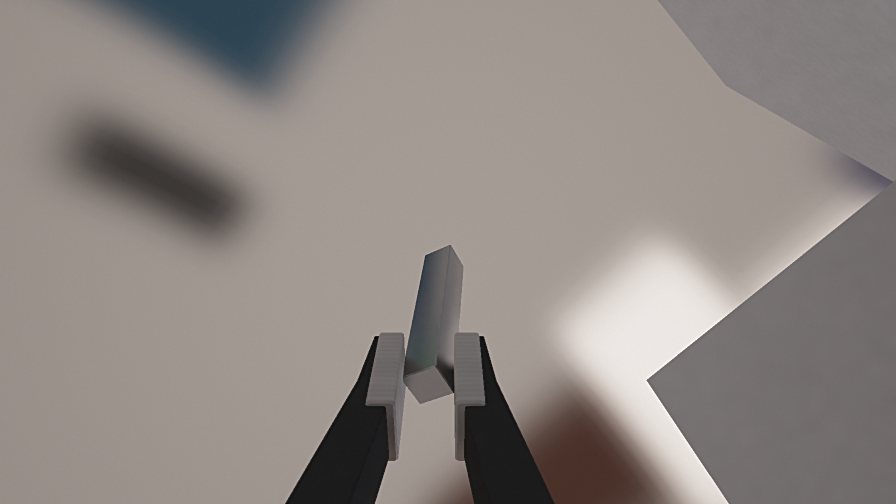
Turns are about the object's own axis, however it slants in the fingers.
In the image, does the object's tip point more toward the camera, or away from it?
Away
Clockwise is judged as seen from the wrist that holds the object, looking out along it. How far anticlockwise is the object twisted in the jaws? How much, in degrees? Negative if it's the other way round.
28
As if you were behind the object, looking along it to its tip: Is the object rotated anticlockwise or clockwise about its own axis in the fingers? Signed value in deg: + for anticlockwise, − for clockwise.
28
